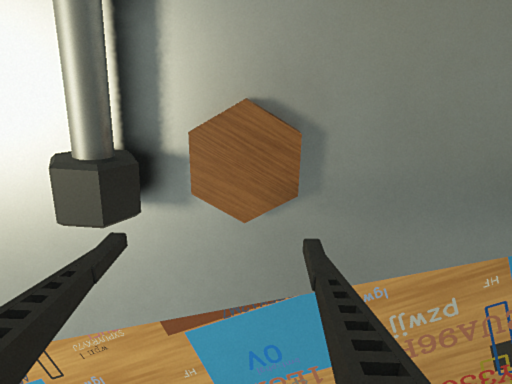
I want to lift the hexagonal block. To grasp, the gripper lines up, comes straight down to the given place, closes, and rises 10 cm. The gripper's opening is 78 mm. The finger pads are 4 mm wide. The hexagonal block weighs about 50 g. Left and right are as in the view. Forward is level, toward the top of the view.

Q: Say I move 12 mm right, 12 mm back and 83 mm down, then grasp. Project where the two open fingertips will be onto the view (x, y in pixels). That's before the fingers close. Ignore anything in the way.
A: (194, 200) and (304, 204)

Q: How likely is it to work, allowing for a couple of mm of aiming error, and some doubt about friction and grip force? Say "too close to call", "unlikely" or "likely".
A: unlikely

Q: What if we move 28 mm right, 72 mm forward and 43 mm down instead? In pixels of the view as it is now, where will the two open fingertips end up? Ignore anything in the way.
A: (198, 70) and (354, 74)

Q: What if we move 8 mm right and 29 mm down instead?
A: (163, 214) and (310, 219)

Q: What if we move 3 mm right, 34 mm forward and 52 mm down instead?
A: (161, 143) and (299, 147)
